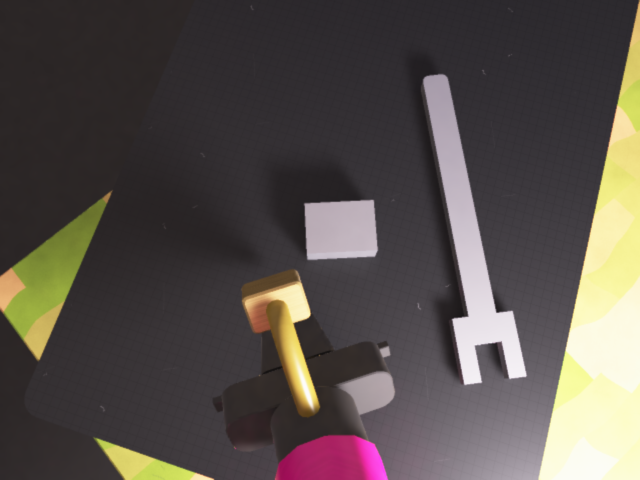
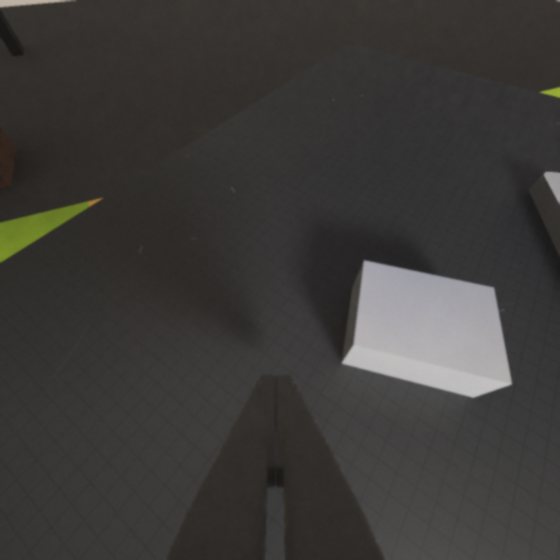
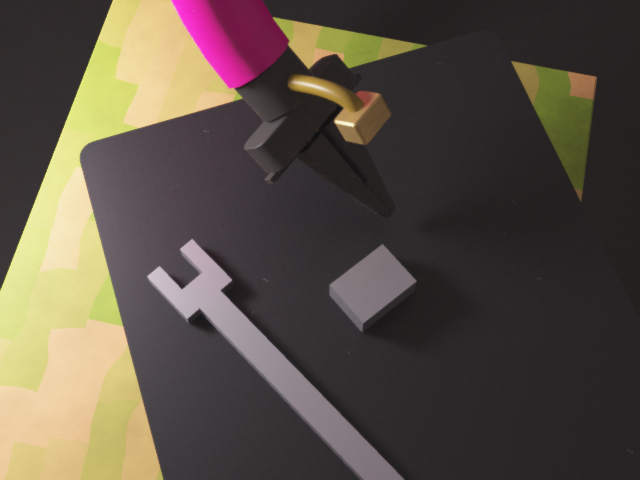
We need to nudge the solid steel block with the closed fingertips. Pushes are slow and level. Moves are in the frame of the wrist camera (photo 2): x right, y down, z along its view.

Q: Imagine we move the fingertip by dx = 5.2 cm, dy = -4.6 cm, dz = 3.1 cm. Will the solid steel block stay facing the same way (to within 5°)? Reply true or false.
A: false
